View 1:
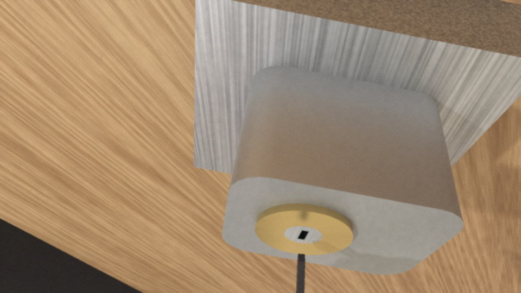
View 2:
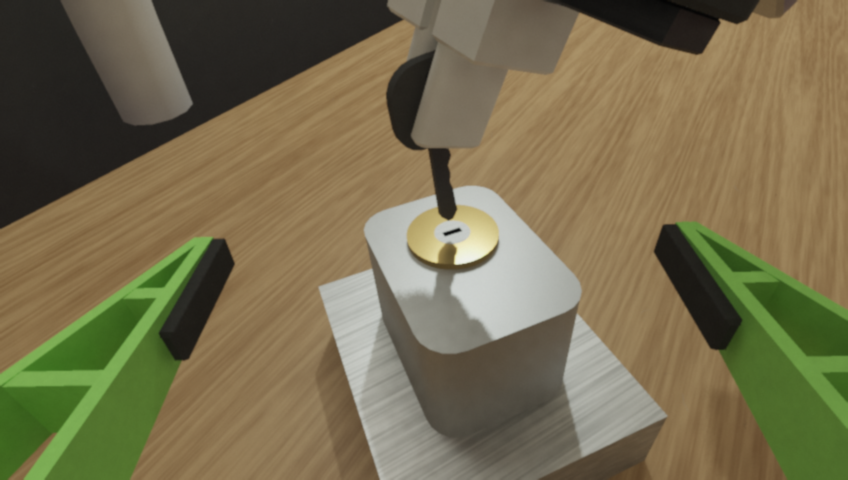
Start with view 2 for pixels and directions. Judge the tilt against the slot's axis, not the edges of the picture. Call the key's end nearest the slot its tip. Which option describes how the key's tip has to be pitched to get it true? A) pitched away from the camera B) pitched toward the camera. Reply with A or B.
B
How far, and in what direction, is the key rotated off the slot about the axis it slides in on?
8 degrees counterclockwise
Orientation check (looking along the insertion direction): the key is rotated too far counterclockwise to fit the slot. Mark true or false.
True
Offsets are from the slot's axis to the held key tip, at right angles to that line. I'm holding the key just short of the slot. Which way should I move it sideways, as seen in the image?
Right.
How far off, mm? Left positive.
0.8 mm
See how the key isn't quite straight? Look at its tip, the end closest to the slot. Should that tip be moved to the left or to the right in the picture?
Left
